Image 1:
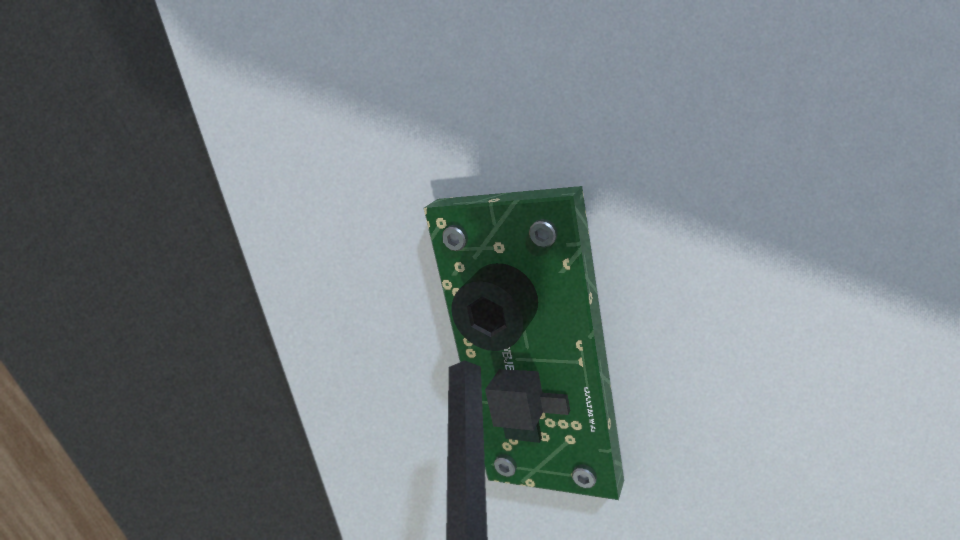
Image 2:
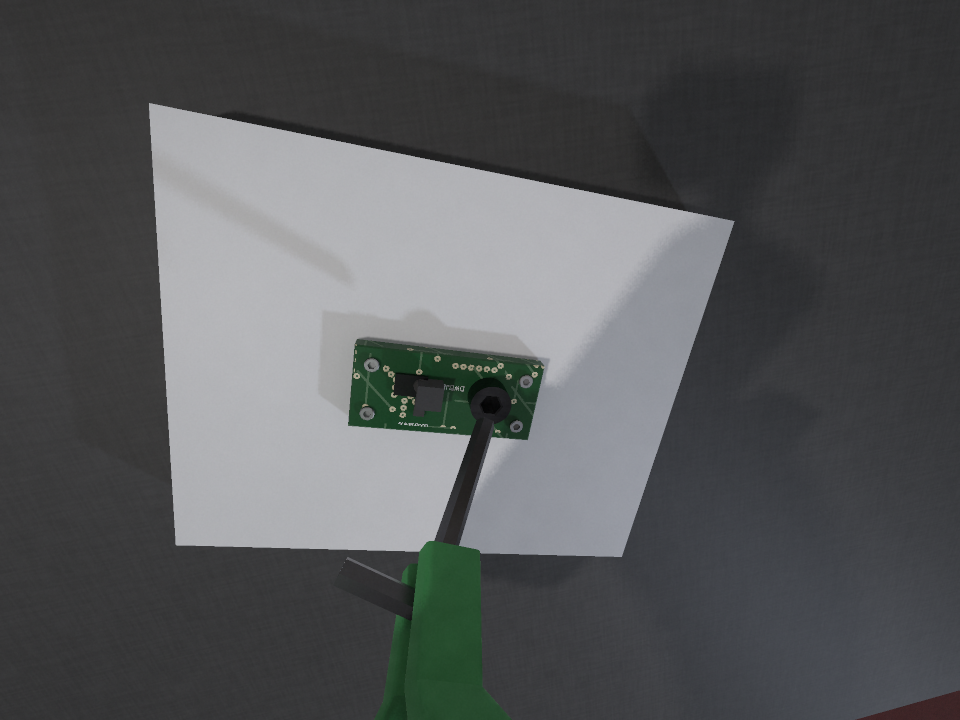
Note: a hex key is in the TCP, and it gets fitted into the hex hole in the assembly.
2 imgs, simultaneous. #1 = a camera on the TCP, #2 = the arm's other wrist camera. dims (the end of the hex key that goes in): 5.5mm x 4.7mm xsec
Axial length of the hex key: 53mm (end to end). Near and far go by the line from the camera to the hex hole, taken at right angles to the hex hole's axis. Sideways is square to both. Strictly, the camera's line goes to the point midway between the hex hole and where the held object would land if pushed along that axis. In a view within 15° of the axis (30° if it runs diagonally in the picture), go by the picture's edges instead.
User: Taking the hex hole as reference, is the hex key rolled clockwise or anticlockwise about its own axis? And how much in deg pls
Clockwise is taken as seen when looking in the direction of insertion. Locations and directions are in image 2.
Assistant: Clockwise, 15 deg
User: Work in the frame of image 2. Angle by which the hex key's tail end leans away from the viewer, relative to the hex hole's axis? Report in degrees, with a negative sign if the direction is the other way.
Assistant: +11
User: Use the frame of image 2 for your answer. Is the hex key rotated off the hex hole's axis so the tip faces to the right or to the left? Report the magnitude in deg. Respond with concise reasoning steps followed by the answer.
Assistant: Tip at x=485, y=423
30 mm back along its center line: x=455, y=516
If it were straight, that would be at x=507, y=488
The difference has a component of 61.1 px to the left
At about 4.58 px/mm, that's 61.1 / 4.58 = 13.3 mm
Its tail end leans asin(13.3 / 30) = 26° that way, so its tip points to the right
Final answer: Right, 26 deg
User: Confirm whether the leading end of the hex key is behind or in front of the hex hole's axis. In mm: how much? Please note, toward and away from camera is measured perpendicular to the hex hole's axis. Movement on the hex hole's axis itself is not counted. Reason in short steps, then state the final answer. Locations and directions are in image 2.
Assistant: Image 2: tip at x=485, y=423, hex hole at x=491, y=406
Image 1: tip at x=464, y=371, hex hole at x=486, y=316
Let g be the gap along the axis, d the offset away from image 2's camera, and s the offset to the right in image 2
s ≈ -3.2 mm
In image 2 it looks 3.9 mm out along the axis: 0.46 g + 0.89 d + 0.02 s = 3.9
In image 1 it looks 8.3 mm out along the axis: 0.6 g - 0.77 d - 0.22 s = 8.3
Solving: g = 11.0 mm, d = -1.3 mm
Final answer: In front, 1.3 mm
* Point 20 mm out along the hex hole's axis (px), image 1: x=428, y=385
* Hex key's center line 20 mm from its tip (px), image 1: x=466, y=495
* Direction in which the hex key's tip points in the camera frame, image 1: [-0.02, -0.61, 0.79]
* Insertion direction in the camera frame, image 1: [0.41, -0.38, 0.83]
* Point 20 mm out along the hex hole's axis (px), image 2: x=504, y=439
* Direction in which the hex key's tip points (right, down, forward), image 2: [0.24, -0.59, 0.77]
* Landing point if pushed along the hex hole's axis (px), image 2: x=479, y=406
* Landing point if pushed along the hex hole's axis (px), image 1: x=492, y=335
